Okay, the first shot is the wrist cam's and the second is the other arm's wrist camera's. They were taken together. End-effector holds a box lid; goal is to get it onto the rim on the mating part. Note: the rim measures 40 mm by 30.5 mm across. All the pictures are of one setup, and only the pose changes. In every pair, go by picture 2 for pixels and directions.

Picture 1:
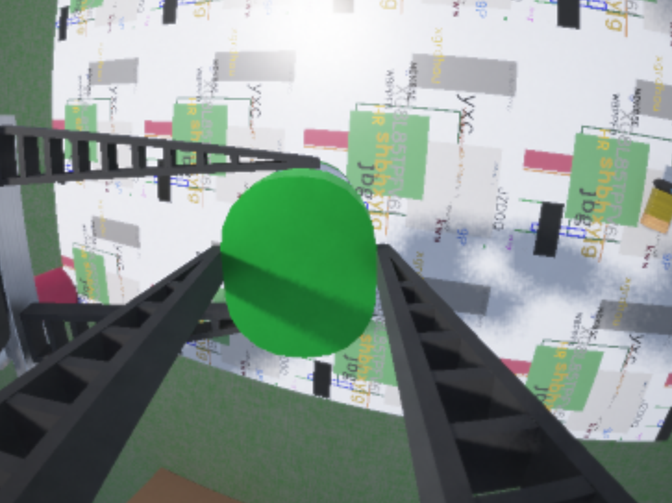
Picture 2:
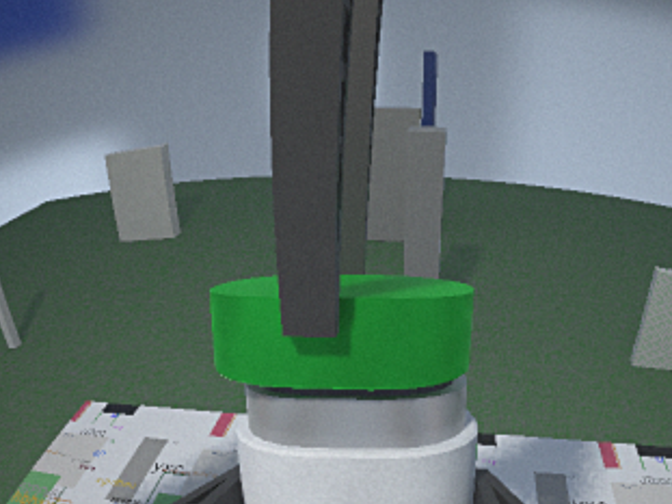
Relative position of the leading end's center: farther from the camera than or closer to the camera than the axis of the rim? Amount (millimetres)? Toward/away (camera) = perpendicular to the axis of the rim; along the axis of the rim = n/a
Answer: closer, 0.2 mm
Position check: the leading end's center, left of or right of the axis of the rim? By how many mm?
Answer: left, 2.5 mm
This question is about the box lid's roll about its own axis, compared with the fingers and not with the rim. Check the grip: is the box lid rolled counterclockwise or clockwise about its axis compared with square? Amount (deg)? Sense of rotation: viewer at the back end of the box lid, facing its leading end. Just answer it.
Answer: 0.0°
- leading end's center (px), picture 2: (342, 358)

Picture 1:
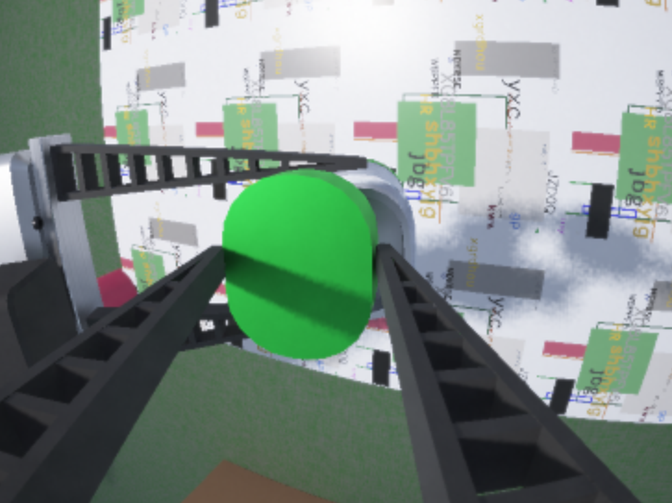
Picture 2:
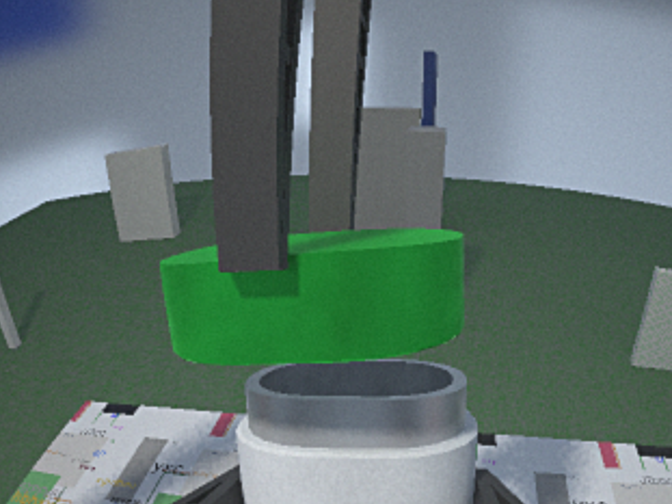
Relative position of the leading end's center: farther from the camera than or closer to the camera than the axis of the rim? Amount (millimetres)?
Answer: closer, 10.9 mm
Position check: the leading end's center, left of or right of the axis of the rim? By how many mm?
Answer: left, 6.4 mm
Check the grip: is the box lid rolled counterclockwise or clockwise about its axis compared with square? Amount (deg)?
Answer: clockwise, 0.3°
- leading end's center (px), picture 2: (317, 327)

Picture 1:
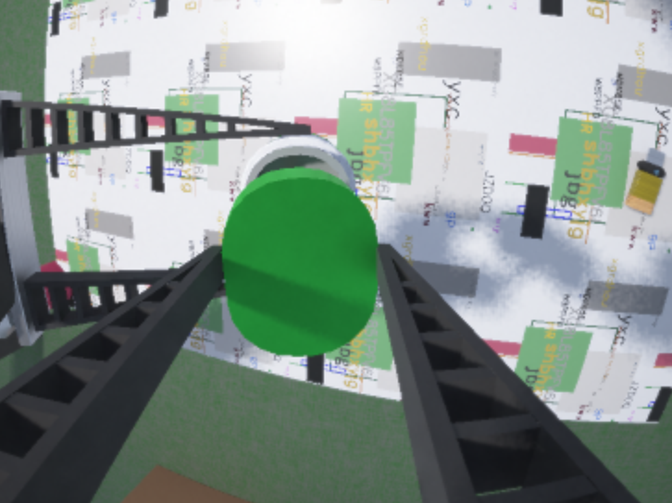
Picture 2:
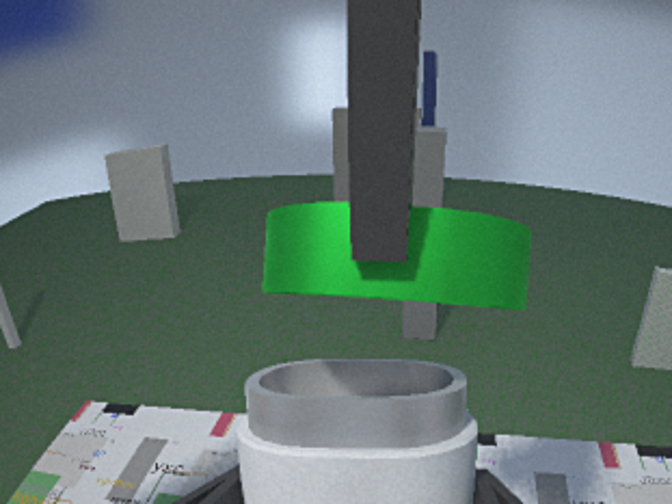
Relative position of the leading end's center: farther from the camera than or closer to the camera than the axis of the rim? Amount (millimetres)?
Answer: closer, 0.8 mm
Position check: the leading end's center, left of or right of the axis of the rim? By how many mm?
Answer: right, 6.8 mm
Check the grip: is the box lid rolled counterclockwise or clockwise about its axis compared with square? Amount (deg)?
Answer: clockwise, 0.4°
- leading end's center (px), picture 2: (394, 299)
